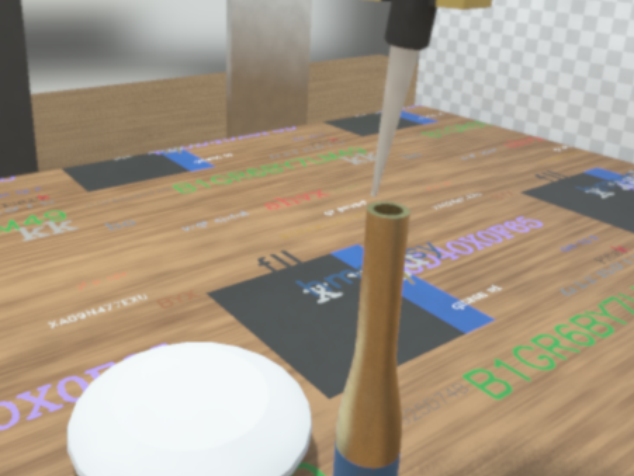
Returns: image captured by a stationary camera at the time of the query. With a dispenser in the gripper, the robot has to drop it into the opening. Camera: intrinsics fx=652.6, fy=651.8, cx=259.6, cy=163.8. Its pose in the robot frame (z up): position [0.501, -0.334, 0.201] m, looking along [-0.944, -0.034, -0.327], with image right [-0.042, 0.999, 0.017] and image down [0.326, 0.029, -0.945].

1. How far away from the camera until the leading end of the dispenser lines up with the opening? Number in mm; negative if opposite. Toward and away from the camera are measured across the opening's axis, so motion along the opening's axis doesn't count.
+6.0
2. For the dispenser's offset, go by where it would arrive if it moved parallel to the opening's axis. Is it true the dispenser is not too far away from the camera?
Yes
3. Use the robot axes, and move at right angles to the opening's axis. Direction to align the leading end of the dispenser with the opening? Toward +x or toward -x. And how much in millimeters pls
-x, 5.2 mm
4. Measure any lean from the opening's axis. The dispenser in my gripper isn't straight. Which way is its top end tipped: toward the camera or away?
Toward the camera.
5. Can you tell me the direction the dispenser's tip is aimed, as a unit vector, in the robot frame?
[-0.06, -0.11, -0.99]
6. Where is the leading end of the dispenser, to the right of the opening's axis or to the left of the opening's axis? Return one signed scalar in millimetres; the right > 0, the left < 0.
-4.6
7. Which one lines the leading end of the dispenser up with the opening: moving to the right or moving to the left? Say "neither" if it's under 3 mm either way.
Right
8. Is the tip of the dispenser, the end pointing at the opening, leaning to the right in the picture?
No
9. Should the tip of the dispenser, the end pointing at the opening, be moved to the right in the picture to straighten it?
Yes
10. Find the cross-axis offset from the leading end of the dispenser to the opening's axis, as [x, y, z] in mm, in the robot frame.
[-5.2, 5.5, 0.0]
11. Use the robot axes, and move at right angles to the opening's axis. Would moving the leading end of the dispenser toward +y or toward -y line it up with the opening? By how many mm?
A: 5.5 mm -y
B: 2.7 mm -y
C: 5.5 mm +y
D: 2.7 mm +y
C
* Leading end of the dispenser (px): [373, 195]
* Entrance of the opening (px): [388, 209]
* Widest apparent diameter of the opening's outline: 31 px
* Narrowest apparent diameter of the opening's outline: 12 px
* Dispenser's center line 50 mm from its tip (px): [409, 25]
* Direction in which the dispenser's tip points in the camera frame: [-0.12, 0.91, 0.39]
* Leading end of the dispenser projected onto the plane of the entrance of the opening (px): [372, 215]
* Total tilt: 7°
